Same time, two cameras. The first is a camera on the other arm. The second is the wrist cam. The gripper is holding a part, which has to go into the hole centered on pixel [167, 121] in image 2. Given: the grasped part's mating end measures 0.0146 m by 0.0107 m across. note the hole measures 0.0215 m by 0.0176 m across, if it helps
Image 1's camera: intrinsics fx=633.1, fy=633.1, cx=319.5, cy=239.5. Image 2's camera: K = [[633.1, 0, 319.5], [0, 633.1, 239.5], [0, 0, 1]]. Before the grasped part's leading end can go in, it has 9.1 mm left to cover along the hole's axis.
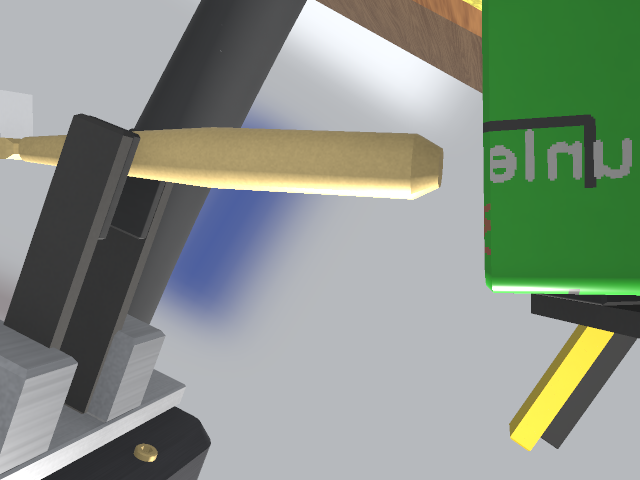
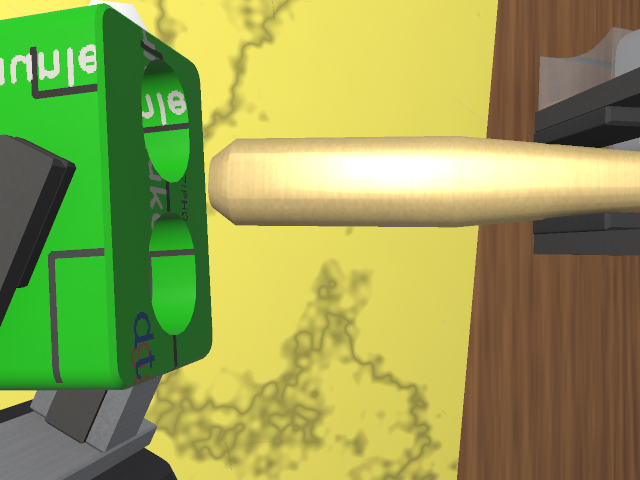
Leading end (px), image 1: (440,167)
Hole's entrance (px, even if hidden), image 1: (501,161)
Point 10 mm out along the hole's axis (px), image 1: (445,163)
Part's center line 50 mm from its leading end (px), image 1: (167,155)
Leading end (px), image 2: (214,182)
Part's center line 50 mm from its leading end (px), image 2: (521,181)
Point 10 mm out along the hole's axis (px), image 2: (220,115)
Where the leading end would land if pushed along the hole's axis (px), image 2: (165,186)
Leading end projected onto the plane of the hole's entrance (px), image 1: (498,165)

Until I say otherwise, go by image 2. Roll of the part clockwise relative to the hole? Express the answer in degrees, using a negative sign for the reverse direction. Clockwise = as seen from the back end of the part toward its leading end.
5.8

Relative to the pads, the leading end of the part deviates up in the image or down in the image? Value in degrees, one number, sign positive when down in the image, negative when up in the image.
0.0

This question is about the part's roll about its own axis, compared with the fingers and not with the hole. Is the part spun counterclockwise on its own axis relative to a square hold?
No

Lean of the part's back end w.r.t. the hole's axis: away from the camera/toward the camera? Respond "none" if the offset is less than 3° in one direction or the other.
Away

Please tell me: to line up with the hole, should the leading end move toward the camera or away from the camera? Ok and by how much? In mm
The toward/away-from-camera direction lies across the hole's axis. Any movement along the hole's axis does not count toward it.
Away, 4.2 mm

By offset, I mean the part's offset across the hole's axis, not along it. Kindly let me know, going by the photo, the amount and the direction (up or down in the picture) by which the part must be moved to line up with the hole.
Up, 11.1 mm

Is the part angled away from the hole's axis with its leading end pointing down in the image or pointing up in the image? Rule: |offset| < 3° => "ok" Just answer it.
Up

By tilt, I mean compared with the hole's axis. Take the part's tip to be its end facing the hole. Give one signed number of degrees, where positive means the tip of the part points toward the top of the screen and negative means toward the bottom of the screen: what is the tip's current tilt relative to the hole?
4.9
